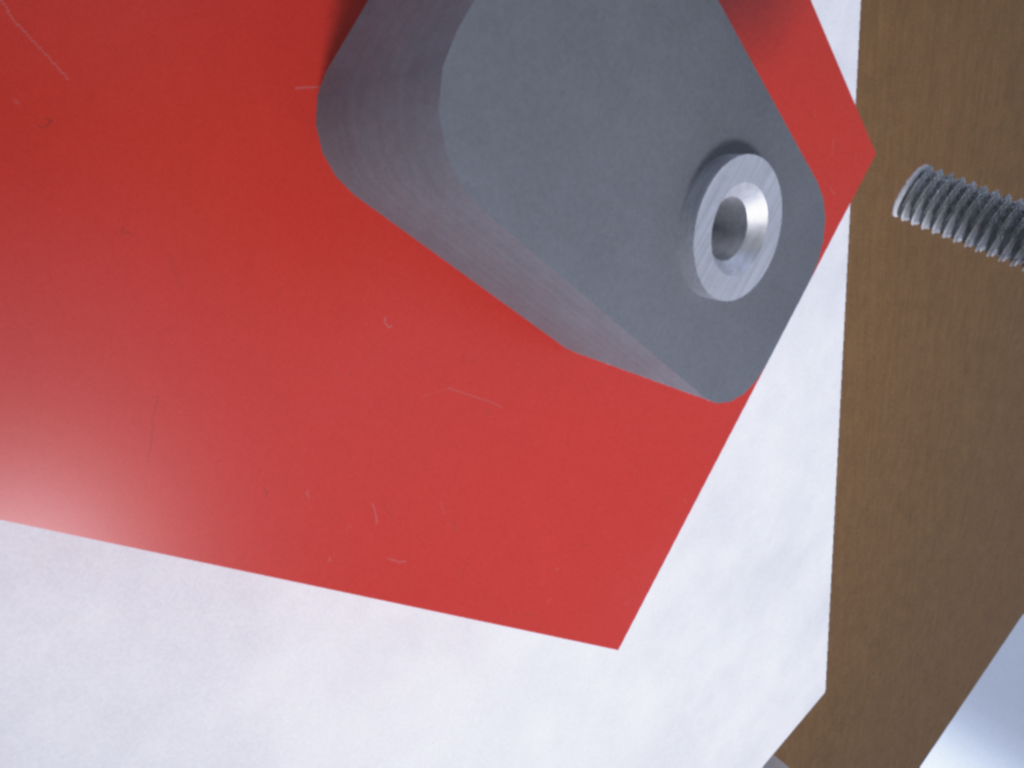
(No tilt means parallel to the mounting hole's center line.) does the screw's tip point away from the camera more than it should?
no
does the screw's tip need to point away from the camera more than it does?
yes
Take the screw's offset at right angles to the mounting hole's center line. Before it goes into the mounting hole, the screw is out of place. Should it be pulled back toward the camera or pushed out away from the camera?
Pulled back
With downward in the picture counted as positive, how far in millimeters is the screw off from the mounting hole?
-7 mm
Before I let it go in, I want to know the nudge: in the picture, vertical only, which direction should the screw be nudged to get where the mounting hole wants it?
Down
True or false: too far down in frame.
False
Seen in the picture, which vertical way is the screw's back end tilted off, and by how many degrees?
Down, 19°
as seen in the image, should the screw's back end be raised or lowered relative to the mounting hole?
it should be raised.
